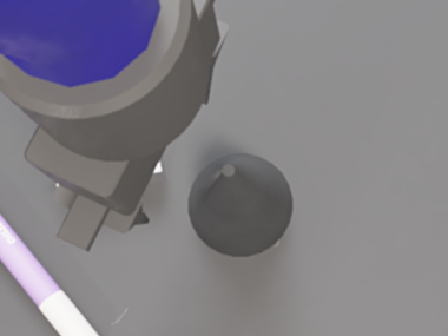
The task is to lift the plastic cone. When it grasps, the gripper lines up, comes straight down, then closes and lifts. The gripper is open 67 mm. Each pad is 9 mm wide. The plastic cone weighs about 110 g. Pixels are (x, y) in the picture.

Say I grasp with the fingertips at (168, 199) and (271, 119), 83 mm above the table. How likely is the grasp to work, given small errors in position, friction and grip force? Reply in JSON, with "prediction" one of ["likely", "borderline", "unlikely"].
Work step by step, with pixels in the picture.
Way in: clear.
The fingers overlap it by 7 mm from their tips.
They meet a corner or a slope.
That's too steep for friction to hold.
Answer: {"prediction": "unlikely"}
